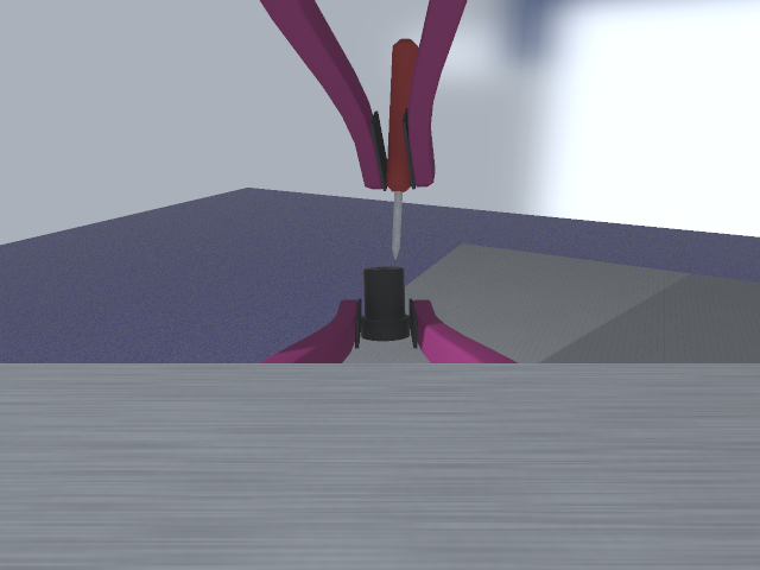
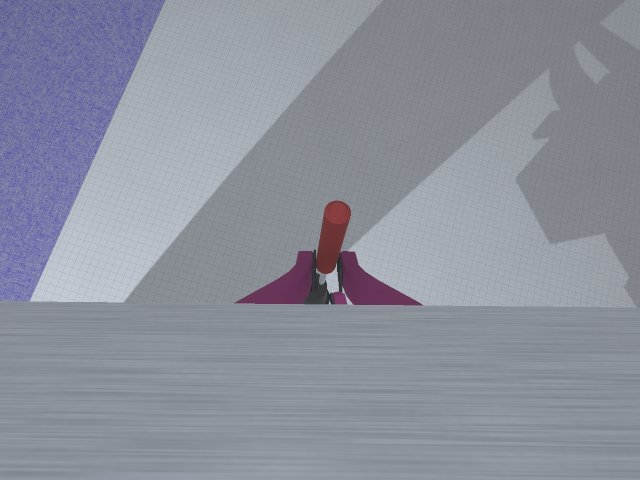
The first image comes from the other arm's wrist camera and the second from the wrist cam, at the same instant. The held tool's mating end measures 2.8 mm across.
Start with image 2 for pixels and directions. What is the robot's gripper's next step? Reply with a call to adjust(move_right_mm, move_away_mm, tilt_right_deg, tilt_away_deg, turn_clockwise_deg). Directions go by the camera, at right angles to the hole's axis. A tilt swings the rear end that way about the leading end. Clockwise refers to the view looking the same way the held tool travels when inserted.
adjust(-4.2, 0.2, -4, 0, 0)
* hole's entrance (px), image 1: (383, 268)
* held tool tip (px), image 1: (395, 260)
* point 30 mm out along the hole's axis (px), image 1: (381, 180)
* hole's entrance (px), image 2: (312, 286)
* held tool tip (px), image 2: (321, 284)
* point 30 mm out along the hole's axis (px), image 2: (310, 262)
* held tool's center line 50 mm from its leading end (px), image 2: (331, 238)
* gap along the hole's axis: 2.8 mm
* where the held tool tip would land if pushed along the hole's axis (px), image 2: (321, 286)
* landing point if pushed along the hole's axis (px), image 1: (395, 268)
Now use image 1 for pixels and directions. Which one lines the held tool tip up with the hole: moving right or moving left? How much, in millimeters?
left, 4.1 mm
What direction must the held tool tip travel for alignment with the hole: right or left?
left
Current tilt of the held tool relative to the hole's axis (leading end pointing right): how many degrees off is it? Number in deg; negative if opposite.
-4
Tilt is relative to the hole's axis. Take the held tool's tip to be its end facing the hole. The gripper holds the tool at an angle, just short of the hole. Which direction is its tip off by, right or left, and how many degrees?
Left, 4 degrees
